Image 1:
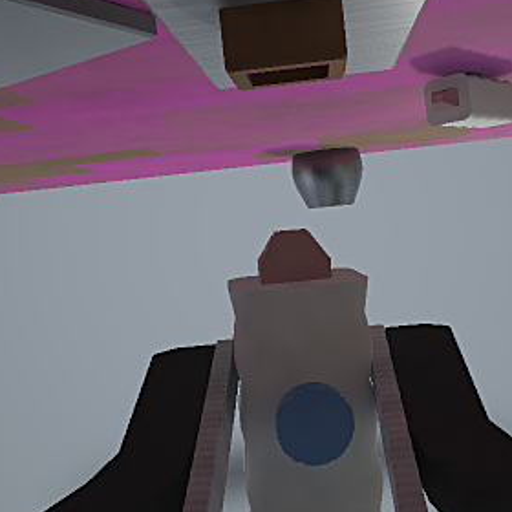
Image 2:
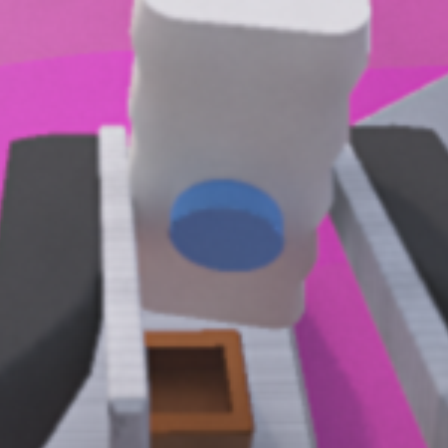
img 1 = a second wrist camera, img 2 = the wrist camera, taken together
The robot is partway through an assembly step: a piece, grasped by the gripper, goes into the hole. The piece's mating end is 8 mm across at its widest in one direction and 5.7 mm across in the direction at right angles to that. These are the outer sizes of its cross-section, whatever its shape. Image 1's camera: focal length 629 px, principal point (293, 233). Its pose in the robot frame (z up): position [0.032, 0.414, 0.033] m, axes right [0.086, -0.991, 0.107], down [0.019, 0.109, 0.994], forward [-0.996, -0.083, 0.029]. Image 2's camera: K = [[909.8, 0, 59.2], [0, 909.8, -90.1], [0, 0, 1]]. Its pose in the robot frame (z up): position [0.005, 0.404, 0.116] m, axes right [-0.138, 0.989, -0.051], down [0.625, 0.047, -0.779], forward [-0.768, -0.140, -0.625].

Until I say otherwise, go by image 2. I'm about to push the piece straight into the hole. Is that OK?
Not yet. Turn the piece 8.9° anticlockwise, as seen from its back end. Shift the piece 1.5 mm to the left and 1.6 mm nearer to the camera. Then push it straight in.
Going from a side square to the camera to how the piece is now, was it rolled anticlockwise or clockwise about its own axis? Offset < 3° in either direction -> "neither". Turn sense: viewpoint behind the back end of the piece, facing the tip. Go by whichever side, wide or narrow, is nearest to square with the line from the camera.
Anticlockwise
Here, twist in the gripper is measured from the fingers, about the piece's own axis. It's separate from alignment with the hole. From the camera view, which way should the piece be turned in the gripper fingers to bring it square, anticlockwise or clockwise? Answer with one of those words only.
anticlockwise
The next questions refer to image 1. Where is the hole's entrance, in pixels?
(288, 75)
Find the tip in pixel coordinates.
(290, 230)
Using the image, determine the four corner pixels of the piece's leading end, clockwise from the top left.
(273, 231), (304, 228), (307, 229), (275, 232)
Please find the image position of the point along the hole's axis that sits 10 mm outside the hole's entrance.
(298, 164)
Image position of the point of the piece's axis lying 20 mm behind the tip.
(304, 399)
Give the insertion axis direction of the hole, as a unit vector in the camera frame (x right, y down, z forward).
[-0.11, -0.99, -0.03]
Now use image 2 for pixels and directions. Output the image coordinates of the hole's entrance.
(185, 378)
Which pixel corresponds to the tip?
(209, 279)
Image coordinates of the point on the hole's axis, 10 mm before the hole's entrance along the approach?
(188, 332)
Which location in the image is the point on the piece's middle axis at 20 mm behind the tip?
(228, 143)
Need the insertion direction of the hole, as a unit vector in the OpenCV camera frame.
[0.05, 0.78, 0.62]
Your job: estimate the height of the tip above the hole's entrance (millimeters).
17.4 mm
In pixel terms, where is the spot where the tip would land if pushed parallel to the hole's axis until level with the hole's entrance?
(201, 365)
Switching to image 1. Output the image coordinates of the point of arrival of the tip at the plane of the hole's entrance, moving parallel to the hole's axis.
(274, 80)
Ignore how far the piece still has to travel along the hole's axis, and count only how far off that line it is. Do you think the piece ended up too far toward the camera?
No
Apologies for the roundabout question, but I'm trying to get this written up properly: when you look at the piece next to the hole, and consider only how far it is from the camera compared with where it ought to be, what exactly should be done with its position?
Move it closer to the camera
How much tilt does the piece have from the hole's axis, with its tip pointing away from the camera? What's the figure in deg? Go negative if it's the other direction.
-1.2
